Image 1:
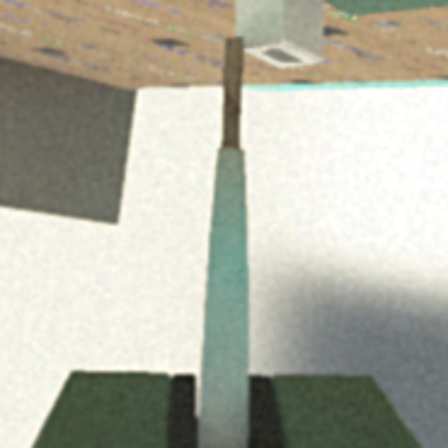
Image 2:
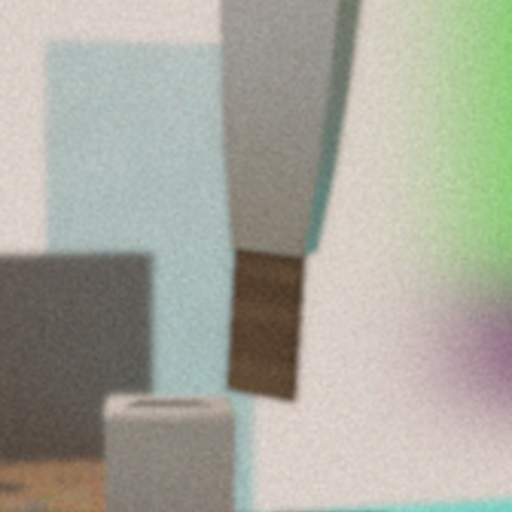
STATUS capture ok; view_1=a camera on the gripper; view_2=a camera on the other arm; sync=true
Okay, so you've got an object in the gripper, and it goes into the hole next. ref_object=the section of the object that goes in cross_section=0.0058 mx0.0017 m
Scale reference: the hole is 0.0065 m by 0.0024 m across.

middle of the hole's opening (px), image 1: (280, 56)
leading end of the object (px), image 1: (233, 44)
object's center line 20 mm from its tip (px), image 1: (227, 248)
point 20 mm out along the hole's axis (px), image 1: (280, 252)
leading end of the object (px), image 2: (264, 395)
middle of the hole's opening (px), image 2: (169, 403)
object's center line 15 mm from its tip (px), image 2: (277, 194)
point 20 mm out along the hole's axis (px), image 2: (171, 129)
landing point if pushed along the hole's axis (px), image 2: (264, 398)
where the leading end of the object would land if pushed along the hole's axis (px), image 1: (233, 42)
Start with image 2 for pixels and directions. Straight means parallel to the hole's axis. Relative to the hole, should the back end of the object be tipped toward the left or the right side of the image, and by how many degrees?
Toward the left side, 2 degrees
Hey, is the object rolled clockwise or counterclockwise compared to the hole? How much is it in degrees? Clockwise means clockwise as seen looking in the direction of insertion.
32° clockwise
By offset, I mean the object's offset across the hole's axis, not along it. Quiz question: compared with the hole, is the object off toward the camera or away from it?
Away from it
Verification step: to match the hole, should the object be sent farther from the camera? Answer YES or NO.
NO
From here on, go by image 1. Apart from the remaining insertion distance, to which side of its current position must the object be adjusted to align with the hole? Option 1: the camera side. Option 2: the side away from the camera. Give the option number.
2
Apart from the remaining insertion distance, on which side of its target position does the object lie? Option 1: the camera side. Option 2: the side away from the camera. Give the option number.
1
